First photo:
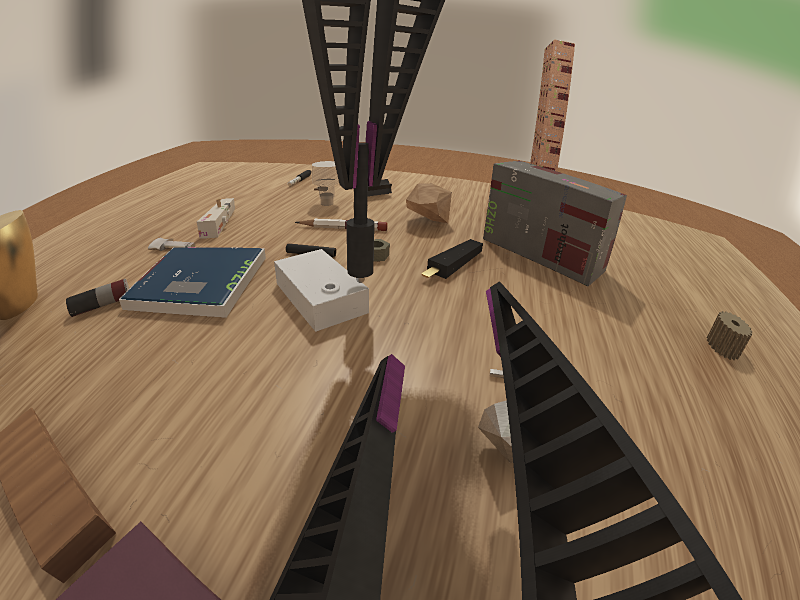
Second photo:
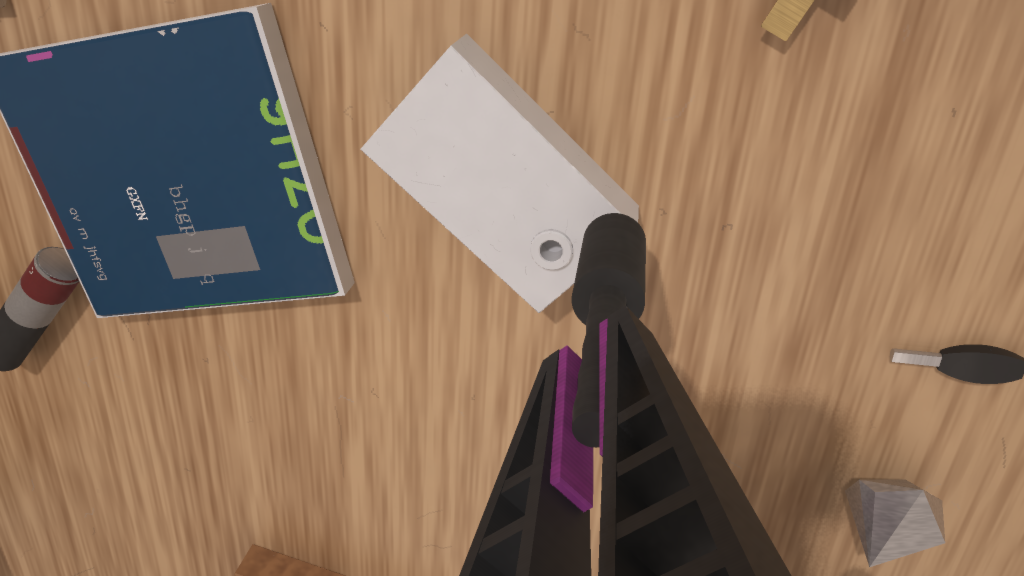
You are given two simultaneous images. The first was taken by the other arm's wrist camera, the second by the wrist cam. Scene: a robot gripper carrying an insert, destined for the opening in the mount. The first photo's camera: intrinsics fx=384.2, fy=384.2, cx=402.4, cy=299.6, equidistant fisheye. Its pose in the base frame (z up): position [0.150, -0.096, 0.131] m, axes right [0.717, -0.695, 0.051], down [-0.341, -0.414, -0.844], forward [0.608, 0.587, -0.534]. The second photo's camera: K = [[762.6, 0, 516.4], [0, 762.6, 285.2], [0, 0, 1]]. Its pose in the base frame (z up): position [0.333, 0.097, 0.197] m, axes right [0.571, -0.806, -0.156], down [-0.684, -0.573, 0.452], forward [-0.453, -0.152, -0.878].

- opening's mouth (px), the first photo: [330, 286]
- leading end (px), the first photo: [360, 281]
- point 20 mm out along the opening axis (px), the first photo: [328, 255]
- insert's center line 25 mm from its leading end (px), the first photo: [360, 241]
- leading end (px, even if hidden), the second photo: [615, 232]
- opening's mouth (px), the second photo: [551, 251]
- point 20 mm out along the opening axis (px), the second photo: [541, 286]
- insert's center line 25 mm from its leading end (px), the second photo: [610, 276]
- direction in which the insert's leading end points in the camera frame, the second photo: [0.16, -0.45, 0.88]
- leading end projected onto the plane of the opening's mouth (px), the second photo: [615, 229]
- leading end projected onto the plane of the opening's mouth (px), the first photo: [360, 283]
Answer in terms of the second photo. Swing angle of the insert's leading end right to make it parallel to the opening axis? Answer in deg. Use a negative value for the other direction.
0
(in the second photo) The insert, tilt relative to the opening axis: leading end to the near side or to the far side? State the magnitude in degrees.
0 degrees
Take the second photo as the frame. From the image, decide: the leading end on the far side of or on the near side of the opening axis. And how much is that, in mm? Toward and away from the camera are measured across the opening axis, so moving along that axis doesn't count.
9.5 mm to the near side
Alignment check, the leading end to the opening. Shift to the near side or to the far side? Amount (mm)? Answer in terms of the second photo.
9.5 mm to the far side
